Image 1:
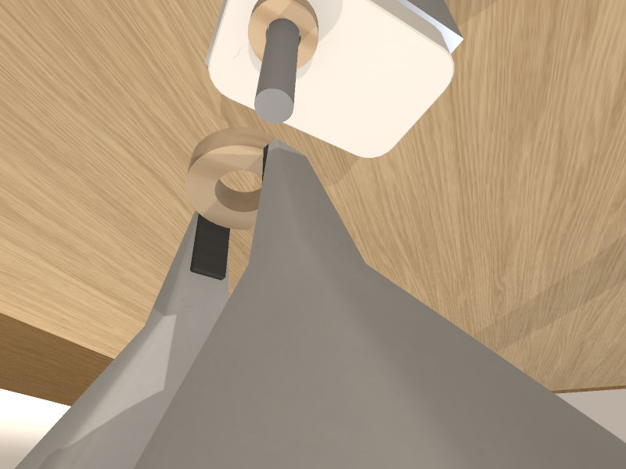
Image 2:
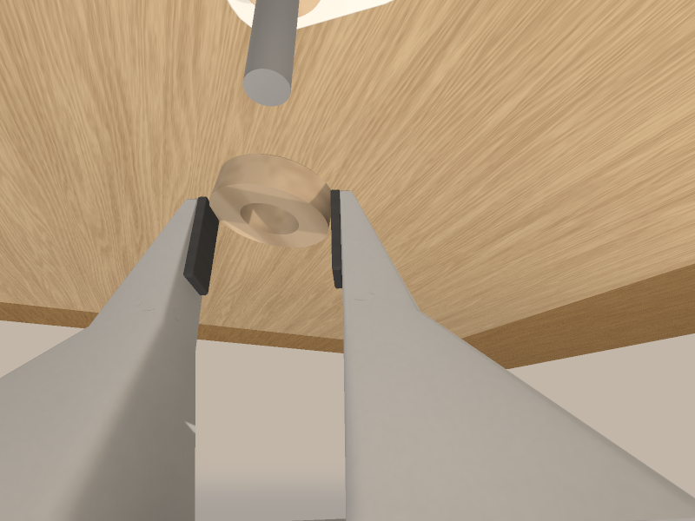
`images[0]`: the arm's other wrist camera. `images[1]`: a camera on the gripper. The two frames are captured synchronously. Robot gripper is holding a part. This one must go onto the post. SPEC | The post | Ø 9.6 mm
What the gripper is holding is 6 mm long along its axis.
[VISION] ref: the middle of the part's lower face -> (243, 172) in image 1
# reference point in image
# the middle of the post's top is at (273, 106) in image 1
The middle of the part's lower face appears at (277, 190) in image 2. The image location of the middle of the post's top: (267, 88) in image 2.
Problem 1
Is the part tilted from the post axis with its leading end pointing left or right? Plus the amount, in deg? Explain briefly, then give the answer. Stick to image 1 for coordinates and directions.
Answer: Leading end at (243, 172)
10 mm back along its center line: (242, 205)
If it were straight, that would be at (237, 208)
The difference has a component of 4.6 px right
At about 5.36 px/mm, that's 4.6 / 5.36 = 0.9 mm
Its rear end leans asin(0.9 / 10) = 5° that way, so its leading end points left
Final answer: 5 degrees left

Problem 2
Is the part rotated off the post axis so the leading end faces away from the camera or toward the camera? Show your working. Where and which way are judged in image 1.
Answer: If it were straight, the part would be seen about 44° from end-on
It's seen about 38° from end-on
Its rear end leans 44 - 38 = 6° toward the camera, so its leading end points away from the camera
Final answer: away

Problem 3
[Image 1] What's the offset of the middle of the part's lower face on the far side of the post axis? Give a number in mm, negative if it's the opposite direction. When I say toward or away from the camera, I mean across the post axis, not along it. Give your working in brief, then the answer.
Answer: Image 1: leading end at (243, 172), post at (273, 106)
Image 2: leading end at (277, 190), post at (267, 88)
Let g be the gap along the axis, d the offset away from image 1's camera, and s the offset to the right in image 1
s ≈ -4.3 mm
In image 1 it looks 13.9 mm out along the axis: 0.56 g + 0.83 d + 0.03 s = 13.9
In image 2 it looks 17.1 mm out along the axis: 0.7 g - 0.53 d - 0.49 s = 17.1
Solving: g = 22.6 mm, d = 1.6 mm
Final answer: 1.6
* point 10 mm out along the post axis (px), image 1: (270, 132)
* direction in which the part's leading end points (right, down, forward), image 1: [-0.10, -0.73, 0.67]
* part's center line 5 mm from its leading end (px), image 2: (271, 213)
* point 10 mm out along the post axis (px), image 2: (262, 126)
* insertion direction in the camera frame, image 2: [0.01, -0.91, 0.41]
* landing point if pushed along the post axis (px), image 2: (286, 99)
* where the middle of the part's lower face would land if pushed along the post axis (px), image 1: (255, 108)

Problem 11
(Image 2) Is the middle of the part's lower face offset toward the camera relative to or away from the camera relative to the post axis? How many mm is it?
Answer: 1.9 mm away

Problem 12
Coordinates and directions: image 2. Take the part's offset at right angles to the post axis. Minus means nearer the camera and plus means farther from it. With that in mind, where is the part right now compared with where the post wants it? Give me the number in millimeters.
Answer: +1.9 mm
